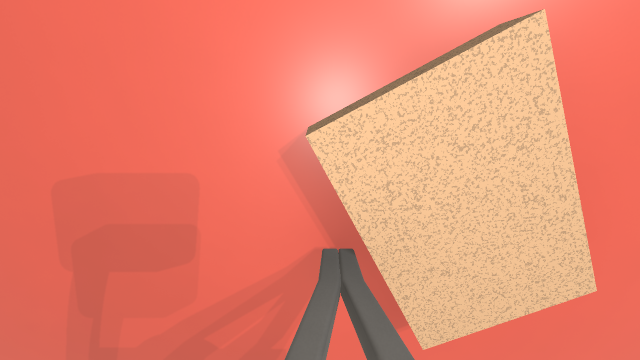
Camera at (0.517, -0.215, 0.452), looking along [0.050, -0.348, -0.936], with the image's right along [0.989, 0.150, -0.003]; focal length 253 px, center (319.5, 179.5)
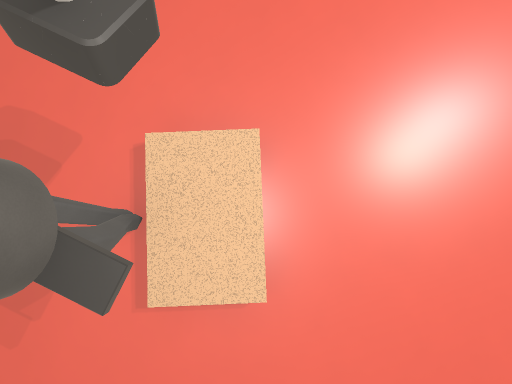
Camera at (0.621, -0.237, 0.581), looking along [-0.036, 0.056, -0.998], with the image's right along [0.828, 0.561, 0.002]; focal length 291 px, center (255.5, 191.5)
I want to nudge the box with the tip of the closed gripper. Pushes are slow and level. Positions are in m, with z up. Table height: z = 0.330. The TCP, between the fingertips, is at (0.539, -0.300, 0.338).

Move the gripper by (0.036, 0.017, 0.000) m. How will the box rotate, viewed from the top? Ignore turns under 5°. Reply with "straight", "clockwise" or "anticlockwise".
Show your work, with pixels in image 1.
The push goes from (337, 257) to (410, 238).
In image 1, it goes mostly right.
The center of mass is at (455, 210). Projected to the push's height, it's at (452, 207).
The push's line passes below the center of mass.
Pushing right, below the center of mass, turns it counterclockwise.
Answer: anticlockwise
